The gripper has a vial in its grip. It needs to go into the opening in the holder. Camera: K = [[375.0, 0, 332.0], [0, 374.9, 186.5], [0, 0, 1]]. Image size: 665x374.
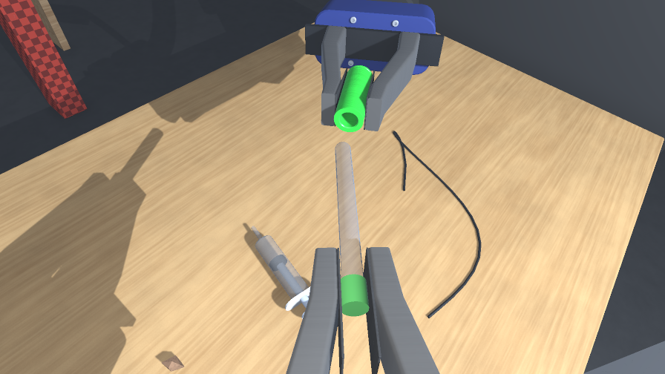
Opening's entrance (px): x=348, y=120
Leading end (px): x=342, y=147
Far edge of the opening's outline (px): x=346, y=127
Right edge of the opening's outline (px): x=357, y=122
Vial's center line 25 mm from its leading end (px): x=344, y=177
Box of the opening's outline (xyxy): [339, 112, 357, 127]
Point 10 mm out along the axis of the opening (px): x=345, y=131
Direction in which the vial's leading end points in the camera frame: [-0.02, -0.67, 0.74]
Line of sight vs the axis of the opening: 39 degrees
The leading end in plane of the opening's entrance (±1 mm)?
No
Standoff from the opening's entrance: 19.9 mm
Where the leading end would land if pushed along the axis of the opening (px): x=348, y=124
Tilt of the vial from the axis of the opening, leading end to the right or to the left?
Left
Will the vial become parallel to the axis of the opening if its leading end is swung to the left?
No
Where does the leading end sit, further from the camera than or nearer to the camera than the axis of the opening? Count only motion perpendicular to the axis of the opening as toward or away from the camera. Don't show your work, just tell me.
Further
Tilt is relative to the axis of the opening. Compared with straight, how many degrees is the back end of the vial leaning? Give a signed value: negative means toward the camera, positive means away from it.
-8°
